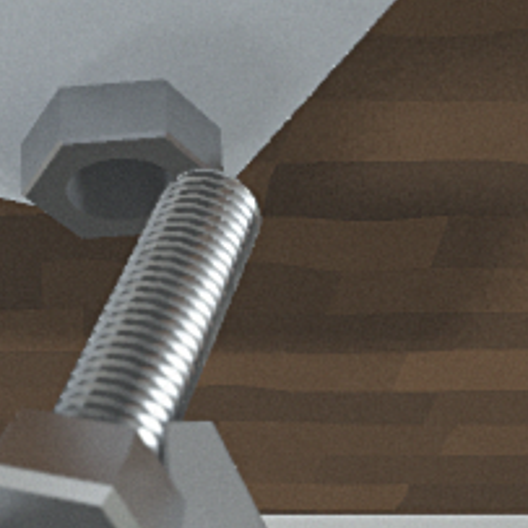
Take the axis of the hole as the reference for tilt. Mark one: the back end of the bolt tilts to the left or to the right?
left
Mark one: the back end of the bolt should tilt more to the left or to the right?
right
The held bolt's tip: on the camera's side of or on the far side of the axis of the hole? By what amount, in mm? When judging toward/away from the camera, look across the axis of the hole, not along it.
Camera's side, 8 mm
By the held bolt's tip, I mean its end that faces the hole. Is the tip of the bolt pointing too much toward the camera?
No
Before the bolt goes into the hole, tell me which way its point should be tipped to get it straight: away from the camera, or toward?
Toward
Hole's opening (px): x=121, y=190
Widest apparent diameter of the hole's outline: 110 px
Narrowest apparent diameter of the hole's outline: 62 px
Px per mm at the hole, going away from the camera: 5.5
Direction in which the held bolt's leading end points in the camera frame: [0.31, -0.61, 0.73]
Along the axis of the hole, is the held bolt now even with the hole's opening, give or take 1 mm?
No
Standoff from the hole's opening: 8 mm
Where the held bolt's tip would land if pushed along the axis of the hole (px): x=207, y=138
